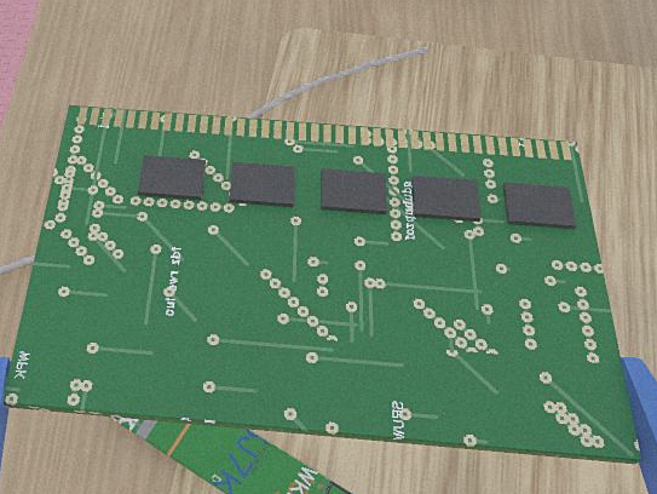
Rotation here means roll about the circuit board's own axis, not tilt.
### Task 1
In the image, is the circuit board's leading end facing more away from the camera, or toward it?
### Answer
away
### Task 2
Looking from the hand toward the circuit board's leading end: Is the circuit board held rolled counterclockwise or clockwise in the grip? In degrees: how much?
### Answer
0 deg
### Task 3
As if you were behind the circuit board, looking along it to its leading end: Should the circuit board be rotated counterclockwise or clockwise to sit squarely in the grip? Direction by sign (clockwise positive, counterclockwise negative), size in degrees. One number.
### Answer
0
